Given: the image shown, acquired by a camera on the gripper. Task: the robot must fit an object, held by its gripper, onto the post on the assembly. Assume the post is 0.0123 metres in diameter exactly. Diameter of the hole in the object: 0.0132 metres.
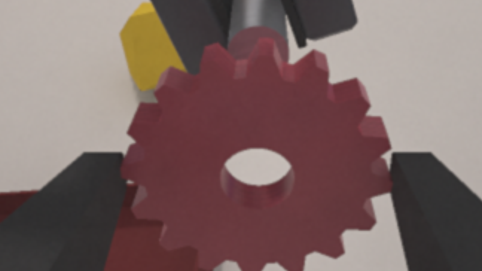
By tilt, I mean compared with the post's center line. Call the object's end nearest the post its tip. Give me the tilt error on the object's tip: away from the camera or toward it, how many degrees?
Away from the camera, 2.6°
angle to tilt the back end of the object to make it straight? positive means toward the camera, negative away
-2.6°
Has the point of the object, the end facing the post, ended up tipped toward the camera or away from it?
Away from it
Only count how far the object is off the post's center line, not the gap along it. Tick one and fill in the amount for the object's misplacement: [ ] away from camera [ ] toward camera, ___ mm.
Away from camera, 15.0 mm
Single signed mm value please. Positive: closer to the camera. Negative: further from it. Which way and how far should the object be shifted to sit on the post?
15.0
